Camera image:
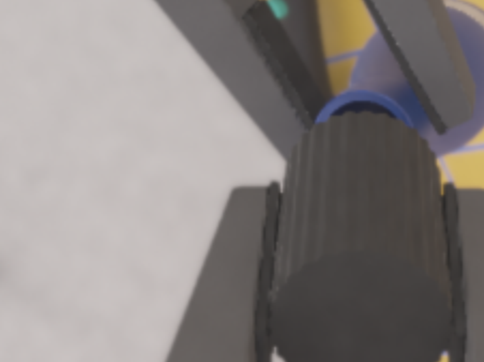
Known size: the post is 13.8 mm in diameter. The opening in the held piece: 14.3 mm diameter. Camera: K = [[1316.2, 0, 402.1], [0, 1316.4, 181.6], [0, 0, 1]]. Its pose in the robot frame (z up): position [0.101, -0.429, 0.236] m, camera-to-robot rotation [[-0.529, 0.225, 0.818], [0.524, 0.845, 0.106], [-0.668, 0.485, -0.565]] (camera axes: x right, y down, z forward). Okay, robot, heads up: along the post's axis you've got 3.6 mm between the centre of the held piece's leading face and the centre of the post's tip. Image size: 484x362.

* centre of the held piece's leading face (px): [362, 180]
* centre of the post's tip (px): [363, 143]
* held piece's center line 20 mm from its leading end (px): [361, 272]
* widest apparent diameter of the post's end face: 108 px
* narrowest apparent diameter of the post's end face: 102 px
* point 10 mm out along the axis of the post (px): [345, 161]
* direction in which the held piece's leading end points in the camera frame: [-0.02, -0.52, 0.86]
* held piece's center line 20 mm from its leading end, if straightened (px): [322, 223]
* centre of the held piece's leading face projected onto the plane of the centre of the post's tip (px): [368, 173]
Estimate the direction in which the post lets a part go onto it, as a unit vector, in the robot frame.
[0.62, 0.00, -0.78]
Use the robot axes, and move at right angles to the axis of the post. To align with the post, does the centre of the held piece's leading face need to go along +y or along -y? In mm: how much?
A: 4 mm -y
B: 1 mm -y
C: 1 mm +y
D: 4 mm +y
A
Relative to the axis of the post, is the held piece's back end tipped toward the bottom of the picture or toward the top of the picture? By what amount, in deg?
17.1 degrees down
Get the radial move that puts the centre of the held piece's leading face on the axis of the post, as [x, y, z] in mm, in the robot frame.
[-1.2, -3.6, -1.0]
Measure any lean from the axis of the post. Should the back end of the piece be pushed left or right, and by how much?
Left, 11.8°
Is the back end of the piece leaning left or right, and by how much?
Right, 11.8°
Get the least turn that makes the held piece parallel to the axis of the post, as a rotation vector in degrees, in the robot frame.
[16, 1, 13]
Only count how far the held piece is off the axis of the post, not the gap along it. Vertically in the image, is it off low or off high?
Low
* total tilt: 21.0 degrees
